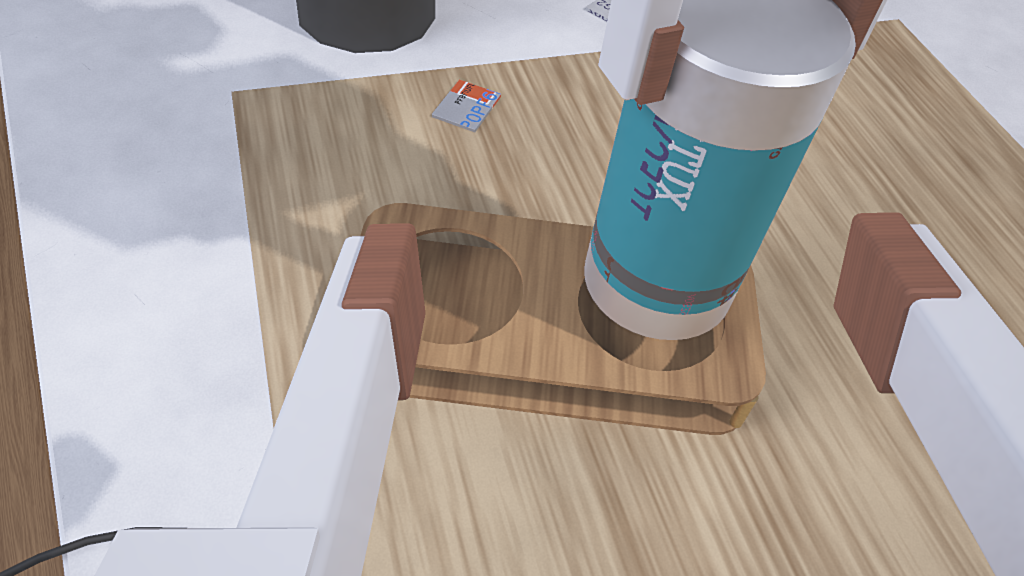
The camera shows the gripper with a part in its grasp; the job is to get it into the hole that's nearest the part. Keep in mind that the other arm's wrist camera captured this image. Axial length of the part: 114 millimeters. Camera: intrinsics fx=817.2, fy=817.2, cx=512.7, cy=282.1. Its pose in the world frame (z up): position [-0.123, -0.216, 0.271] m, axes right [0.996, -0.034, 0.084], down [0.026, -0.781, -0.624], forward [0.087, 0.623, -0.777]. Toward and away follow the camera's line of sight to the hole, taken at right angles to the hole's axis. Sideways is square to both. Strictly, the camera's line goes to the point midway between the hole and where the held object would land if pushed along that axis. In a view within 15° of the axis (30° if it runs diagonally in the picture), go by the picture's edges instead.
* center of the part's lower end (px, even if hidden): [657, 281]
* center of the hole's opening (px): [651, 308]
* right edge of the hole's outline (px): [723, 333]
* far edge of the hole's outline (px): [669, 257]
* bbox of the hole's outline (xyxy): [578, 251, 725, 371]
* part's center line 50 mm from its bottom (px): [691, 186]
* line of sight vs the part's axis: 41°
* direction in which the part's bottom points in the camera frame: [-0.09, 0.62, 0.78]
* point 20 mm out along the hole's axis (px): [663, 275]
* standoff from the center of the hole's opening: 14.2 mm
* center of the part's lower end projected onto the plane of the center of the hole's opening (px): [649, 304]
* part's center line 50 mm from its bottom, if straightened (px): [691, 185]
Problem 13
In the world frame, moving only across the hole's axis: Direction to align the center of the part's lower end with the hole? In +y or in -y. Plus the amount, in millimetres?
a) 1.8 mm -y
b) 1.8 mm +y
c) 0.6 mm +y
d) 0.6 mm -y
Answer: a
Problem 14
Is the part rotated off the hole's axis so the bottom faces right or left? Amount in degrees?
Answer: 0°
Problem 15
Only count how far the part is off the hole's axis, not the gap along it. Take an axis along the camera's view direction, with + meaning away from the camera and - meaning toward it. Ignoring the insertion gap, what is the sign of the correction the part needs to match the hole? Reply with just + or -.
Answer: -
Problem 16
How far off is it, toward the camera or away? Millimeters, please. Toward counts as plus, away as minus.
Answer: -1.3 mm
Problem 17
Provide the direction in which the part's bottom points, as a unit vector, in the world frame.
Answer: [0.00, 0.01, -1.00]
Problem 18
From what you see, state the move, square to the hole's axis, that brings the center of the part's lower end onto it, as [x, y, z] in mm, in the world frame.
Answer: [0.7, -1.8, 0.0]
